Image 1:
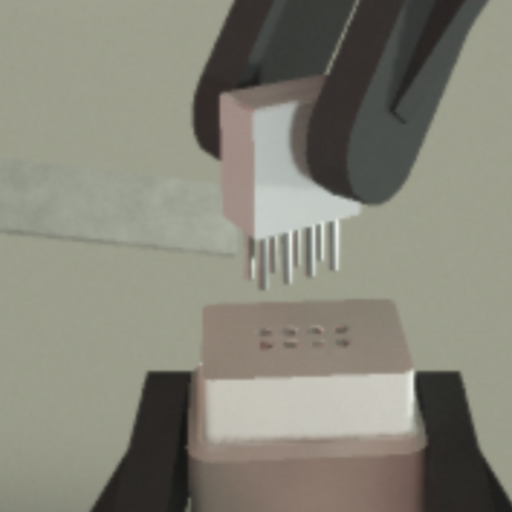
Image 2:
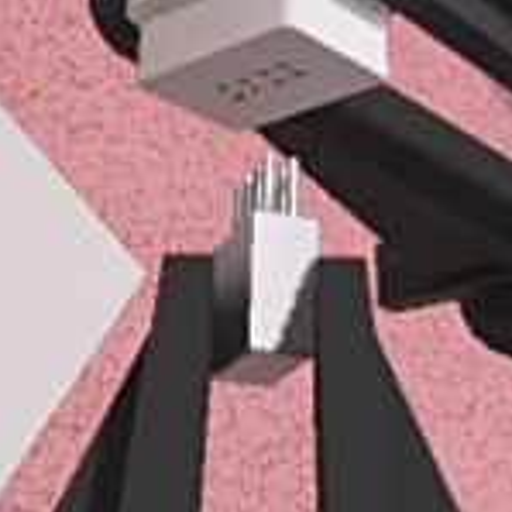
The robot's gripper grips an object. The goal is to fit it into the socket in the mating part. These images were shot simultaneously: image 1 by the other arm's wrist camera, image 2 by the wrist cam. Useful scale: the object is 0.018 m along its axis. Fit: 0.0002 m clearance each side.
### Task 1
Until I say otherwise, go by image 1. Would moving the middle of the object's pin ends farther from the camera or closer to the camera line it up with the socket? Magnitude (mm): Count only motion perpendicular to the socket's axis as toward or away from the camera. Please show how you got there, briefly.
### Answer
Image 1: leading end at (291, 273), socket at (303, 336)
Image 2: leading end at (265, 174), socket at (260, 82)
Let g be the gap along the axis, d the offset away from image 1's camera, and s the offset to the right in image 1
s ≈ -1.1 mm
In image 1 it looks 5.9 mm out along the axis: 0.87 g + 0.49 d = 5.9
In image 2 it looks 8.5 mm out along the axis: 0.9 g - 0.34 d - 0.27 s = 8.5
Solving: g = 8.2 mm, d = -2.5 mm
So: 2.5 mm farther

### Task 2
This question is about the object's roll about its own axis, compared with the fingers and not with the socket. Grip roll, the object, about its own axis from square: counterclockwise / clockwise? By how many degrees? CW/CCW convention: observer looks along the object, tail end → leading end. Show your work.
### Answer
Across its leading end, its midline runs from (252, 284) to (329, 262)
Square in the fingers, that would run from (263, 289) to (318, 257)
So it's rolled about 20° clockwise
So: 20° clockwise

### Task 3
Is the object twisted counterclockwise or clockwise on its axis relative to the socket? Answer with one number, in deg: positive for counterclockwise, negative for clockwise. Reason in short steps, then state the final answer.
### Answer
Across its leading end, its midline runs from (252, 284) to (329, 262)
Matched to the socket, that would run from (247, 274) to (336, 271)
So it's rolled about 28° counterclockwise
So: +28

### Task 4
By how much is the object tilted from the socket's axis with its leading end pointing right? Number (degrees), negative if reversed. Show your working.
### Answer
Leading end at (291, 273)
10 mm back along its center line: (291, 174)
If it were straight, that would be at (291, 174)
The difference has a component of 0.0 px left
At about 10.92 px/mm, that's 0.0 / 10.92 = 0.0 mm
Its tail end leans asin(0.0 / 10) = 0° that way
So: 0

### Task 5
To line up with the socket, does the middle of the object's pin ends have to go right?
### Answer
yes

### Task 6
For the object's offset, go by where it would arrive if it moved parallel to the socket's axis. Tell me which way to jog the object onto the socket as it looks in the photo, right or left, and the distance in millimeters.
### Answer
Right, 1.1 millimeters

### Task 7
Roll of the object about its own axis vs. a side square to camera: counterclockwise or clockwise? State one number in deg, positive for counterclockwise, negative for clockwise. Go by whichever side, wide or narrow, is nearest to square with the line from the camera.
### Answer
+31
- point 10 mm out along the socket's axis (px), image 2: (258, 181)
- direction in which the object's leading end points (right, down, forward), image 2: [0.02, -0.84, 0.54]
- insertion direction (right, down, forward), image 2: [0.02, -0.84, 0.54]
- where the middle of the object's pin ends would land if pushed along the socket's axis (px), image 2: (267, 94)
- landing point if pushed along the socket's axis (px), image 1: (292, 350)
